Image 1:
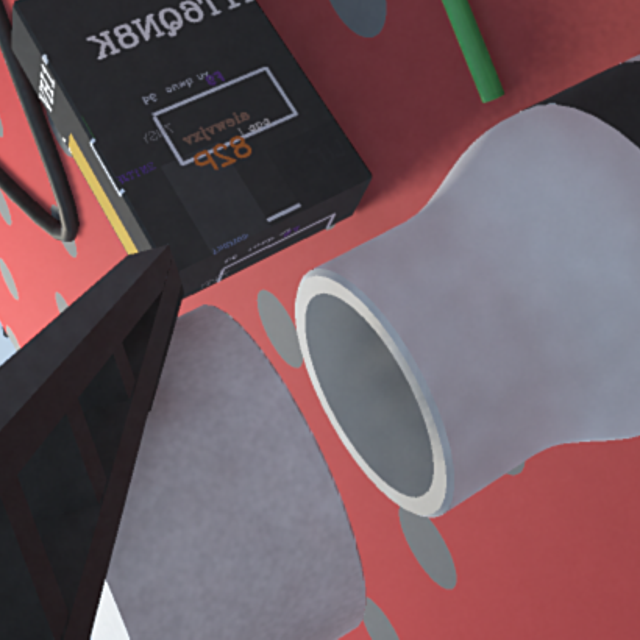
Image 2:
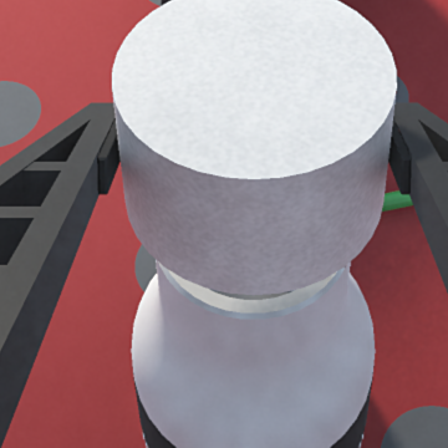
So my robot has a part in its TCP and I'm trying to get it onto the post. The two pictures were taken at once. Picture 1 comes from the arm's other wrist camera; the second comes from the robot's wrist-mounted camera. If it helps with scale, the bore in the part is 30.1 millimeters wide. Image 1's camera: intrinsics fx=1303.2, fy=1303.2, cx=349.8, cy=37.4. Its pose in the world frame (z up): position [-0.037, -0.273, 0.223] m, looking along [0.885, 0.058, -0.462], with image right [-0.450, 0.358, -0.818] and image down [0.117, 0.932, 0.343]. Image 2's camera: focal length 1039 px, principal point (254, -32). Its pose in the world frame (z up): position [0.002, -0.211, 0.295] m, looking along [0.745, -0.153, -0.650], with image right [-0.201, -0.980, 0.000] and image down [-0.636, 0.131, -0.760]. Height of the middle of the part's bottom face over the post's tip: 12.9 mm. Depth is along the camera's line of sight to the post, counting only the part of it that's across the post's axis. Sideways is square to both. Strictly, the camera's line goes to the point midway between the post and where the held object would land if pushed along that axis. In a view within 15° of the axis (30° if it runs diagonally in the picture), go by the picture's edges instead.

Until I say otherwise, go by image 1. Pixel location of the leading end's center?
(274, 462)
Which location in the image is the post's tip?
(365, 394)
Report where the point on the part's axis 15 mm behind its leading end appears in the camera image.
(137, 537)
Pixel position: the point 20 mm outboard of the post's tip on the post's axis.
(201, 489)
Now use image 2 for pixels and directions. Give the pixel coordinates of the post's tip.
(253, 226)
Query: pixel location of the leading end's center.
(254, 185)
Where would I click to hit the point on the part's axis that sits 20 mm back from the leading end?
(254, 76)
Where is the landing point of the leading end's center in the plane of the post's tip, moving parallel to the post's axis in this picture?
(254, 242)
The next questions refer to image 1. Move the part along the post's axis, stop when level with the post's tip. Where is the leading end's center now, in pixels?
(378, 401)
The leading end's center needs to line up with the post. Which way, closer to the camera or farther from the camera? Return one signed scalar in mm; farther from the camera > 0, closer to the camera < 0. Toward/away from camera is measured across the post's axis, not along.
2
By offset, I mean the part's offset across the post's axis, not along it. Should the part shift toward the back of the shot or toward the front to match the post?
Toward the back
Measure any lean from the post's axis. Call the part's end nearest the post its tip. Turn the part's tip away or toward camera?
away
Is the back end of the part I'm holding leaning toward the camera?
No.
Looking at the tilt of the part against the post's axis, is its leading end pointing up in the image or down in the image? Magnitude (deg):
down, 1.5°
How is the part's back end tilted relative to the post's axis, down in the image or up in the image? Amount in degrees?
up, 1.5°
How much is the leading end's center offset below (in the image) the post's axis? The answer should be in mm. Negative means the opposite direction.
1
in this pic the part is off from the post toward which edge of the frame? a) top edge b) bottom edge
b
